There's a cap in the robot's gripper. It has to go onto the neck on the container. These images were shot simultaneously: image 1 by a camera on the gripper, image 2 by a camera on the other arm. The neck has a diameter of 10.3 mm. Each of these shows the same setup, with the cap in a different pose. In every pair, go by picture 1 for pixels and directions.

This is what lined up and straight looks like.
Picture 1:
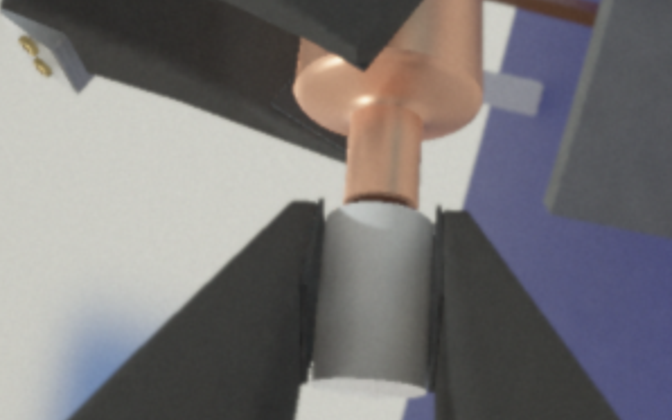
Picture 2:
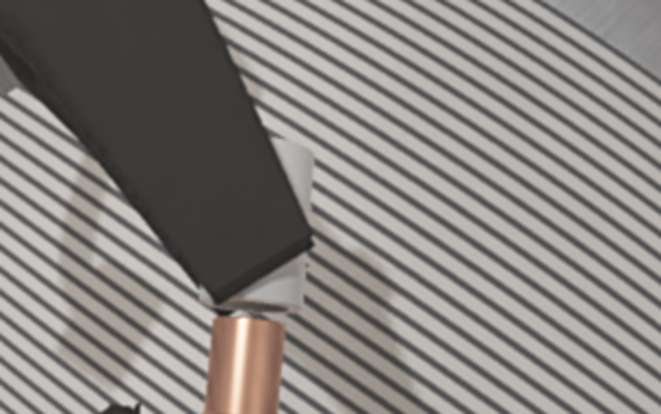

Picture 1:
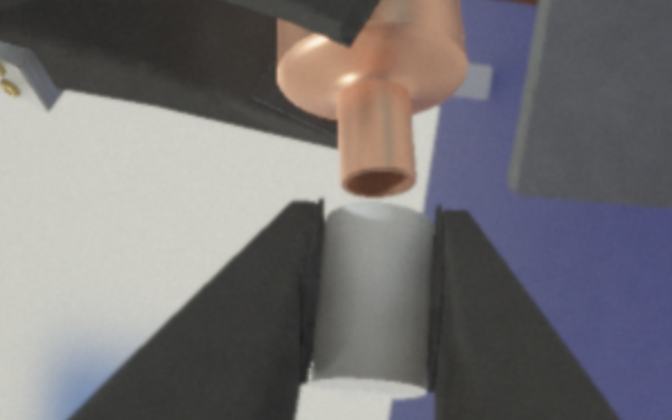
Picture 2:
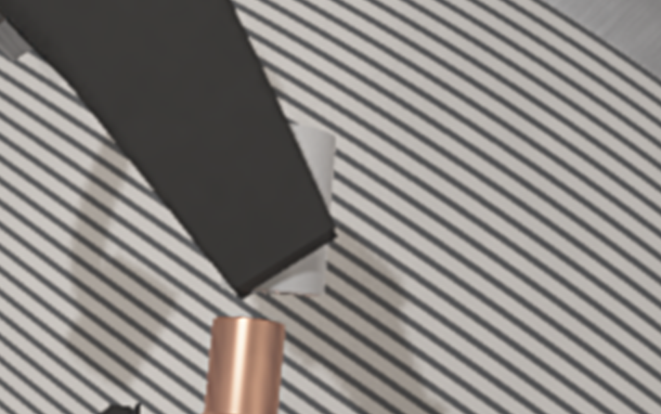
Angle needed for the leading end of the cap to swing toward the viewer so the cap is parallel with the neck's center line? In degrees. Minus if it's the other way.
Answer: 0

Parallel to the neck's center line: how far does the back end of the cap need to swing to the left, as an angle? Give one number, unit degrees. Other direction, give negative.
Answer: -7

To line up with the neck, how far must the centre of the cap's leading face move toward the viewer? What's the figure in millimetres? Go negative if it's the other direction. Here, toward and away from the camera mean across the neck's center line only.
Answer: 2.8

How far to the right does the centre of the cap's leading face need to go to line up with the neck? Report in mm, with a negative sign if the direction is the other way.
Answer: 0.2

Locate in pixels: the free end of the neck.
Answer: x=378, y=184
